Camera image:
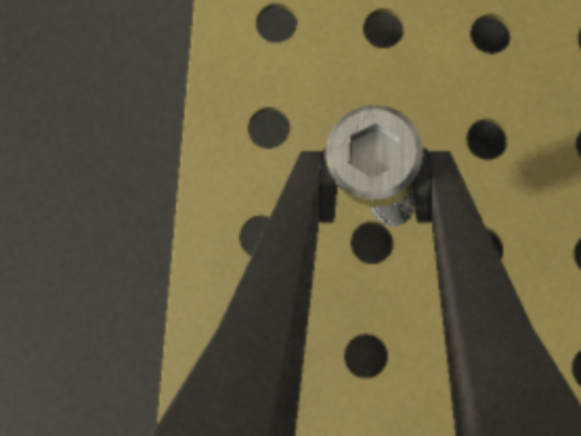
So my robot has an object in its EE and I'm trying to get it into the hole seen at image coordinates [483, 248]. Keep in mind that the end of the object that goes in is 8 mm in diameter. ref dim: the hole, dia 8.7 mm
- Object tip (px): (393, 204)
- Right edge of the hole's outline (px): (505, 248)
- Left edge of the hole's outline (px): (461, 248)
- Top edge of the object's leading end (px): (393, 182)
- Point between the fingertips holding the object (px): (375, 166)
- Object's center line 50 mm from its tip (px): (374, 153)
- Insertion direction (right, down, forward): [0.00, 0.19, 0.98]
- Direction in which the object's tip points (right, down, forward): [0.07, 0.19, 0.98]

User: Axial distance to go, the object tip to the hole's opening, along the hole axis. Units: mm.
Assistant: Can't tell exactly when looking along the axis: probably 20 to 44 mm. A side view would help.
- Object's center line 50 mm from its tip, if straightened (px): (400, 153)
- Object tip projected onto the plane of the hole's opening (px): (391, 224)

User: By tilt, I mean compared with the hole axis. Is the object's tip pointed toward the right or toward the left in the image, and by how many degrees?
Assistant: Toward the right, 4°

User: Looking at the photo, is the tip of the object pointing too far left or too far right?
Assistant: It's pointing too far right.

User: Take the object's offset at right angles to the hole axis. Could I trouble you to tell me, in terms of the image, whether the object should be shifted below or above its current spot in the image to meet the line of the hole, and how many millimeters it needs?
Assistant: Below, 5 mm

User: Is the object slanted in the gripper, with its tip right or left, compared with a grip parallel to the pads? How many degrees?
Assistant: Right, 4°

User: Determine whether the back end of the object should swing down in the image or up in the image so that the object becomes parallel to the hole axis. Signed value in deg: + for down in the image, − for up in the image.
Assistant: 0

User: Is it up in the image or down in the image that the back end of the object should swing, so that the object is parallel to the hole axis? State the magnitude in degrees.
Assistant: 0°
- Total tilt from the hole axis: 4°
